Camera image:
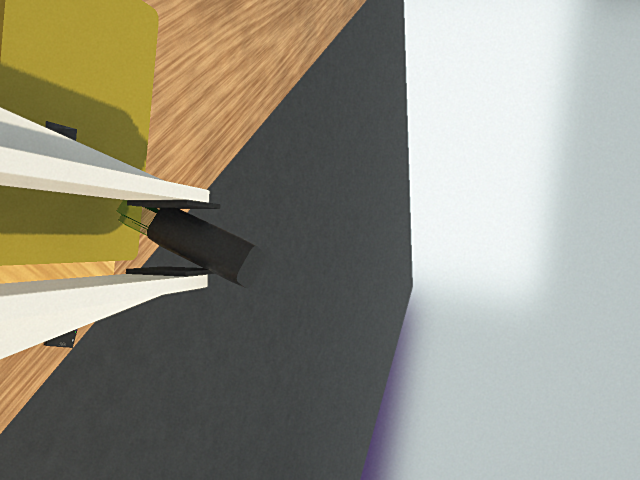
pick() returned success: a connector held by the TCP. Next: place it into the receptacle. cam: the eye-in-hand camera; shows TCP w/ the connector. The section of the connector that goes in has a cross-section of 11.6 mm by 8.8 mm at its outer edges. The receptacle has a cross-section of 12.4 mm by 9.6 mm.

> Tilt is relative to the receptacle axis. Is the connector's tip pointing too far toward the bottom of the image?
No
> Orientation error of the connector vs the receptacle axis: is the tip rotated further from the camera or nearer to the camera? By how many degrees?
2° further
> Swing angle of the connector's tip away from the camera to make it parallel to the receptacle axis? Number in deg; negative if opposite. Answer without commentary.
-2
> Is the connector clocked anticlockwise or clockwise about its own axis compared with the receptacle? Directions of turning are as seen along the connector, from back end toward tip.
Clockwise
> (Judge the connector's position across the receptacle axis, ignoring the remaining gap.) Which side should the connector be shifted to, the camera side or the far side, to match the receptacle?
The camera side, 19.9 mm.
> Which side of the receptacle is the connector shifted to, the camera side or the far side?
The far side, 19.9 mm.
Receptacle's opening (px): (61, 136)
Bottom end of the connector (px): (130, 209)
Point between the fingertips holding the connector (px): (191, 238)
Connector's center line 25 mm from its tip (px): (187, 236)
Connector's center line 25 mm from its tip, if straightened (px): (192, 215)
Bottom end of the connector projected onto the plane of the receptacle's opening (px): (104, 206)
